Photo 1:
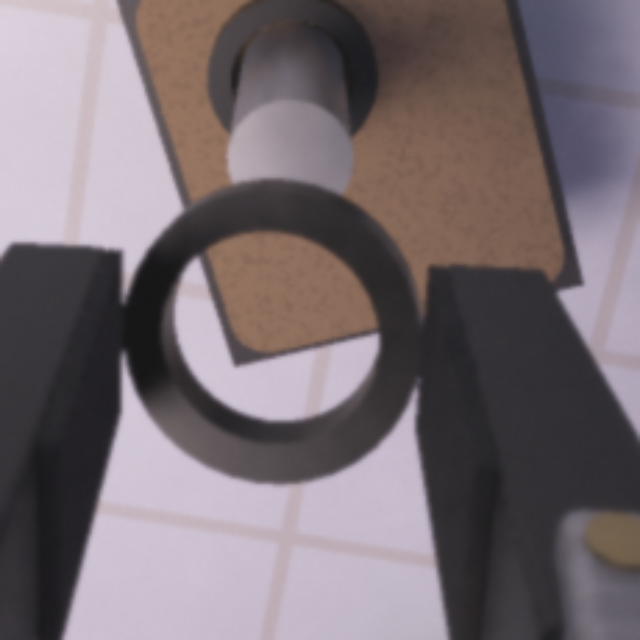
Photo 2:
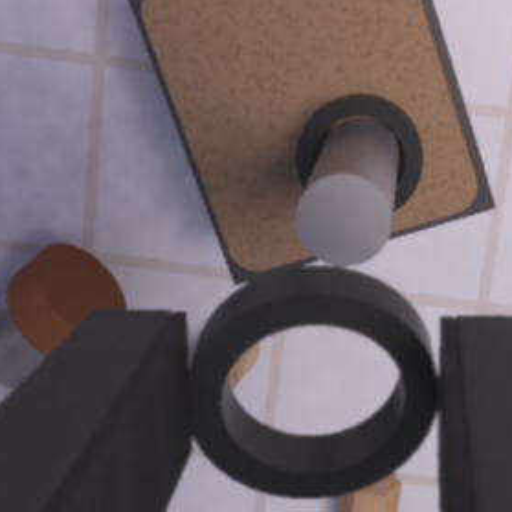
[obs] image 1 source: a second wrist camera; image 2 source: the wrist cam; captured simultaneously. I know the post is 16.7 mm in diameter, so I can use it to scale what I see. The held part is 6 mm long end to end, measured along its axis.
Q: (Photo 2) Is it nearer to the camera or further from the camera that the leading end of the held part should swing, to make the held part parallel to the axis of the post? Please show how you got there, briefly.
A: If it were straight, the held part would be seen about 31° from end-on
It's seen about 40° from end-on
Its tail end leans 40 - 31 = 9° further from the camera, so its leading end points nearer to the camera
So: further

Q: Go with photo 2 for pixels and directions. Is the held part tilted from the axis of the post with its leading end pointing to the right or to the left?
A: left

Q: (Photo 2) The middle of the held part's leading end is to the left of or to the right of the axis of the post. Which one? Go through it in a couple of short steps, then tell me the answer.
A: Leading end at [314, 366], post at [343, 220]
Gap along the axis ≈ 45.7 mm
Pushed straight on, it lands at [348, 224]
Its miss has a component of 6.2 px to the right
Scale that way ≈ 5.8 px/mm
Offset = 6.2 / 5.8 = 1.1 mm
So: right
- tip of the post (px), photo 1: [290, 160]
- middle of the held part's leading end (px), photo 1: [276, 320]
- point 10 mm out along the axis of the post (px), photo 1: [289, 188]
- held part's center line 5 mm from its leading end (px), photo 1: [270, 336]
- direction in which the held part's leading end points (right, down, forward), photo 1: [0.15, -0.09, 0.98]
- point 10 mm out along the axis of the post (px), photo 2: [337, 243]
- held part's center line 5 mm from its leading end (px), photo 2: [314, 397]
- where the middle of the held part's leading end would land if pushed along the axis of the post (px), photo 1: [283, 154]

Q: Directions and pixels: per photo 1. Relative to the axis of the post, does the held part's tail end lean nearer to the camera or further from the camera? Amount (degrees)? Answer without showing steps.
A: 10° nearer

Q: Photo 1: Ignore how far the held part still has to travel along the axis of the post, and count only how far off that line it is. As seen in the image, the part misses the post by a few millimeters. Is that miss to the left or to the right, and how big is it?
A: To the left, 0.9 mm

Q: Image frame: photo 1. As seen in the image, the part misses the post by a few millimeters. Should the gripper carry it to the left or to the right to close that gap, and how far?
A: To the right, 0.9 mm
